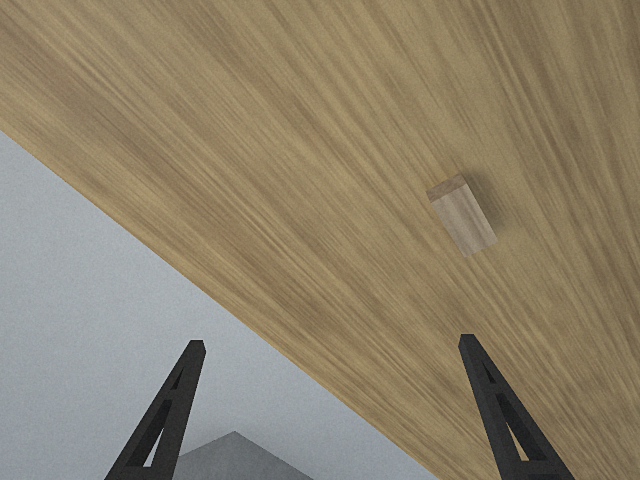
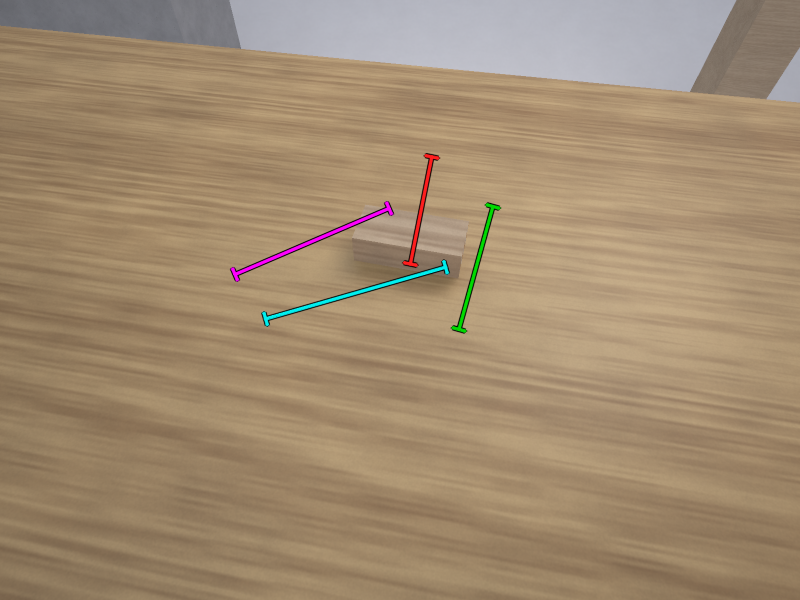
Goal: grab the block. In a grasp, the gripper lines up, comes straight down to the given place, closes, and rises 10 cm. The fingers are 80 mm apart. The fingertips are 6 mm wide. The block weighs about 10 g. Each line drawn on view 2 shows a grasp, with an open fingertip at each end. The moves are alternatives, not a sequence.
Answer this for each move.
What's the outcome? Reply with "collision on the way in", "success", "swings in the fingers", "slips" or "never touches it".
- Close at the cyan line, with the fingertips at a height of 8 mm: collision on the way in
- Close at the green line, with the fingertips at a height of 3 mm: never touches it
